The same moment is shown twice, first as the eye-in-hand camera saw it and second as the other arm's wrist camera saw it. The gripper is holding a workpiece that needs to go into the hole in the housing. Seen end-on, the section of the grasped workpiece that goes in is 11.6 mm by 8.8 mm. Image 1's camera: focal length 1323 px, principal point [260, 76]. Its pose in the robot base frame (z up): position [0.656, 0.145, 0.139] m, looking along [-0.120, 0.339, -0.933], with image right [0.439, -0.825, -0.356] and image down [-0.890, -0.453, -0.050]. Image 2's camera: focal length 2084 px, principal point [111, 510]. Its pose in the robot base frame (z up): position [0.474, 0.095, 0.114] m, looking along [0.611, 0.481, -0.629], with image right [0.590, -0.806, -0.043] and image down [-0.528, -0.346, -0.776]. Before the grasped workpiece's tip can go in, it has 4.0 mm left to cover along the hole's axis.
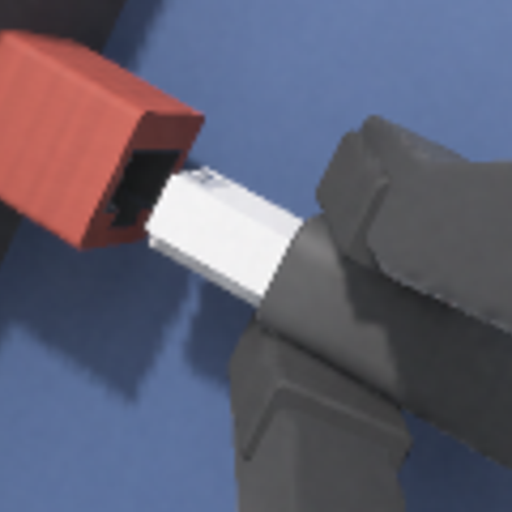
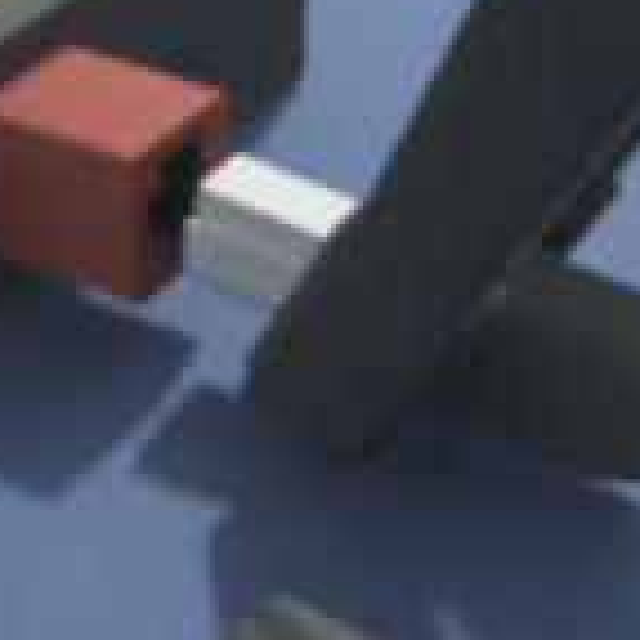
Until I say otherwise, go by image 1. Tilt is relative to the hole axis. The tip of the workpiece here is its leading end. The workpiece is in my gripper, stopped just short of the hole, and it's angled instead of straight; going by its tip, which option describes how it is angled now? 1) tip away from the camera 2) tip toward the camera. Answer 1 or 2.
2

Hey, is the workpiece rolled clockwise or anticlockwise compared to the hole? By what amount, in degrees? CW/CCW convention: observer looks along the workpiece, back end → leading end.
0 deg
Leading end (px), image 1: [176, 197]
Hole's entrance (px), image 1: [144, 179]
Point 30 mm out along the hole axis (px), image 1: [375, 319]
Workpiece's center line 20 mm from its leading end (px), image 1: [334, 285]
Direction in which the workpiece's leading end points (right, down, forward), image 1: [-0.86, -0.45, 0.26]
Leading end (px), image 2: [214, 219]
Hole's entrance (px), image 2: [181, 200]
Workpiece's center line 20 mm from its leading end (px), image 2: [389, 292]
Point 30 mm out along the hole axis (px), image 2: [446, 288]
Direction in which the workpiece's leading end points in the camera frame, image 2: [-0.81, -0.41, 0.42]
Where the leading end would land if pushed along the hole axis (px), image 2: [181, 207]
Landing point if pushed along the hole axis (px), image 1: [147, 179]
